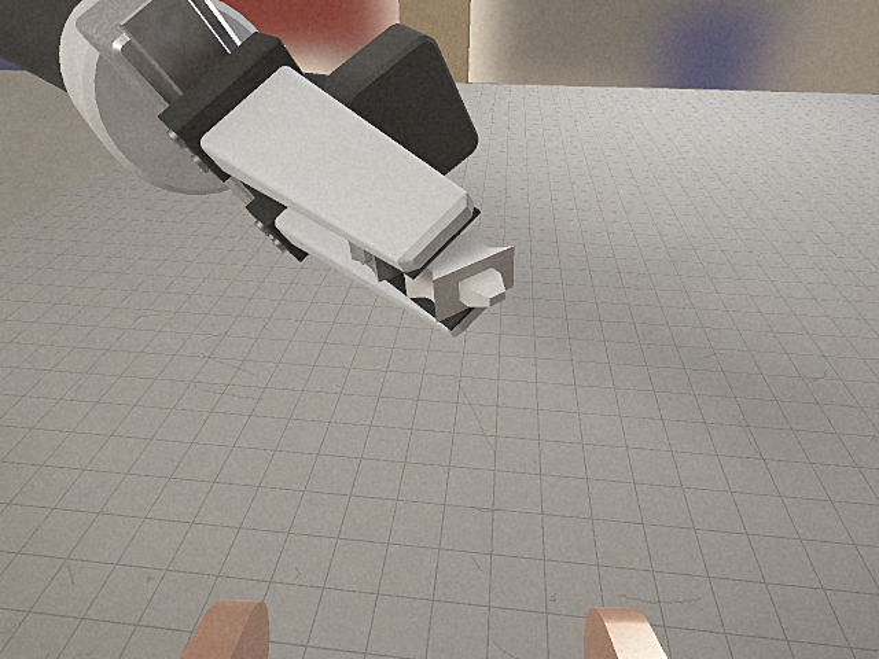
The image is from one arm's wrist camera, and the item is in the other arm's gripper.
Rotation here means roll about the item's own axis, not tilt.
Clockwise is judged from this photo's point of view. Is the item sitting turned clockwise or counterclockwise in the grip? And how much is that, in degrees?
clockwise, 26 degrees
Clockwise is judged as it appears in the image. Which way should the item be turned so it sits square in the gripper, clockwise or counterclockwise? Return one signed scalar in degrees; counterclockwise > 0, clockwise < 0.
26
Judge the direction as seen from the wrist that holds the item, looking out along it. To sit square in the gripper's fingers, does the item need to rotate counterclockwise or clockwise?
clockwise
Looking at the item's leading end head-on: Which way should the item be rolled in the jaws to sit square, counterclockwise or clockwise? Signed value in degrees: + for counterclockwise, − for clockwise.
26
